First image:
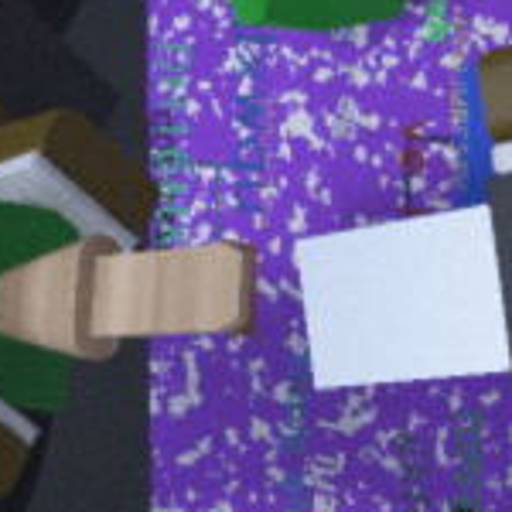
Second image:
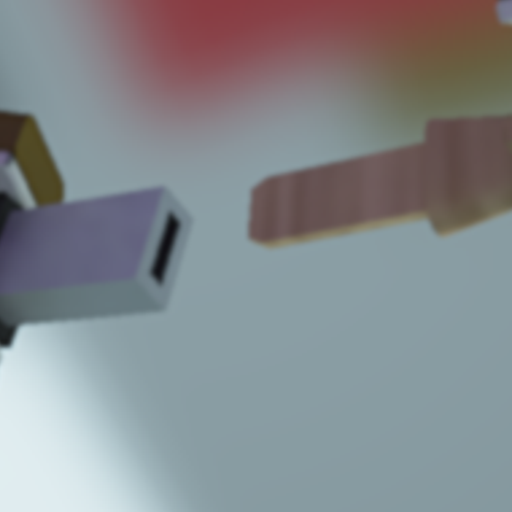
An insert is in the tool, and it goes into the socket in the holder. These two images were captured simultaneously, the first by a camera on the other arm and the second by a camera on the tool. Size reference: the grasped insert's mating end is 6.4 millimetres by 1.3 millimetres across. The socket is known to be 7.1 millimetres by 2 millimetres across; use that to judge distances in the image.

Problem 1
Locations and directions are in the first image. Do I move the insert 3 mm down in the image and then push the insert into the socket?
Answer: No. Tilt the insert's back end 3° down in the image, pivoting on its tip. Roll it 12° clockwise, as seen from its back end. Then make that move, and slide it straight in.
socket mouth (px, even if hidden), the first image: (331, 310)
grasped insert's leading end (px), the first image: (244, 286)
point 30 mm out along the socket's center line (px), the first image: (77, 344)
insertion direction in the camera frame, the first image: [0.57, -0.15, -0.80]
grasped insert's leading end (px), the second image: (252, 215)
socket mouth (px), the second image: (165, 247)
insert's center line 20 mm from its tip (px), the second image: (467, 171)
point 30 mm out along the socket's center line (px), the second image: (482, 199)
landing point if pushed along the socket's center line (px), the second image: (175, 227)
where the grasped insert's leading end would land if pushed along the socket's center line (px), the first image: (321, 274)

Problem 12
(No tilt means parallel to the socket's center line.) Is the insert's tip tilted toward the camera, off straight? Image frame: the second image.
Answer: Yes.

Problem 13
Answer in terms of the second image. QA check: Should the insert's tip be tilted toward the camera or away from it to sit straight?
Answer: The tip should be tilted 2° away from the camera.
